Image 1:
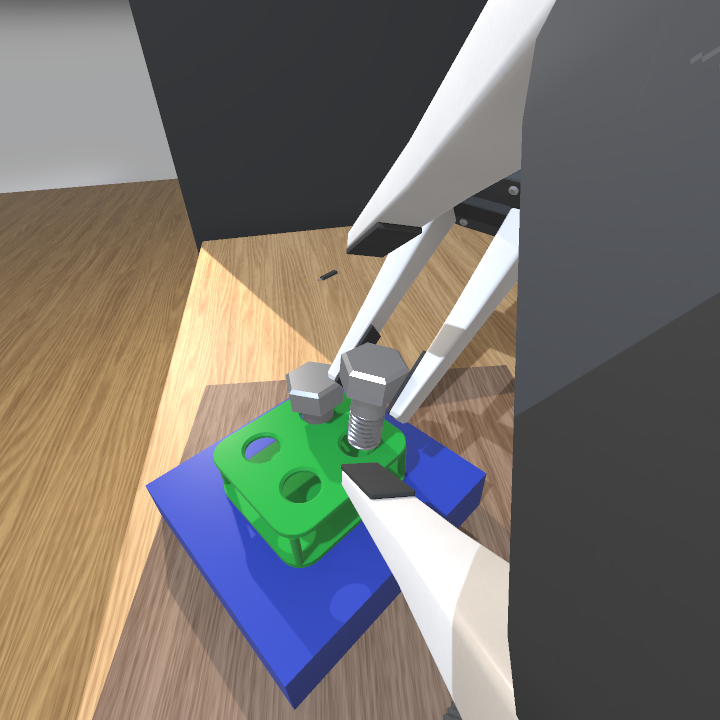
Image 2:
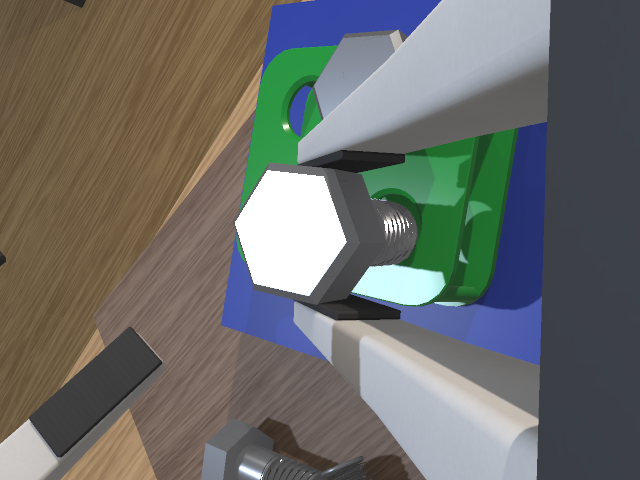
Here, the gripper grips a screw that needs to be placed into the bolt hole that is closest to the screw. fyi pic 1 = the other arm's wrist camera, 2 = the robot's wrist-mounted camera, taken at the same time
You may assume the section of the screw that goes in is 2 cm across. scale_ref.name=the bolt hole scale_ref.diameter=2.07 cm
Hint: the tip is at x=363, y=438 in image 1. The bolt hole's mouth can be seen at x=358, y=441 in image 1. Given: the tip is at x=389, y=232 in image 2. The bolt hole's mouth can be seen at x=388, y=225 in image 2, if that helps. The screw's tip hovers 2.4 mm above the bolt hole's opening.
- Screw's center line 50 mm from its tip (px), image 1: x=374, y=368
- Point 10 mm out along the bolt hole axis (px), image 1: x=357, y=429
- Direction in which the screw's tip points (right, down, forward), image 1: [-0.10, 0.82, 0.57]
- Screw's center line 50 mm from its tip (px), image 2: x=301, y=232
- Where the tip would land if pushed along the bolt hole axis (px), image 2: x=393, y=233
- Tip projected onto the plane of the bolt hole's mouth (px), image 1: x=363, y=441
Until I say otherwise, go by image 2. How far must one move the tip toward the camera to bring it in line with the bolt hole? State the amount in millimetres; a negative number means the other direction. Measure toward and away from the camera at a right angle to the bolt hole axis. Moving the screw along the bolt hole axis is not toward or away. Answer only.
-2.2
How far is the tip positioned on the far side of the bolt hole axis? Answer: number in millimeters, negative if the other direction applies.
-2.2
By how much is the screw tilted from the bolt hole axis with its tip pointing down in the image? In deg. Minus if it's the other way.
-4
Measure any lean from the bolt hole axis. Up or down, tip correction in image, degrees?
Down 4°
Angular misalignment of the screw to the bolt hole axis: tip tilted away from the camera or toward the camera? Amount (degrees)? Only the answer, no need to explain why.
Away, 7°
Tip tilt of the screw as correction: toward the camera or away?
As correction, the tip should be tilted 7° toward the camera.
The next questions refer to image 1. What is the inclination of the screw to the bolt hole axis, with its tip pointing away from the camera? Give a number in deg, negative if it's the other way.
-2
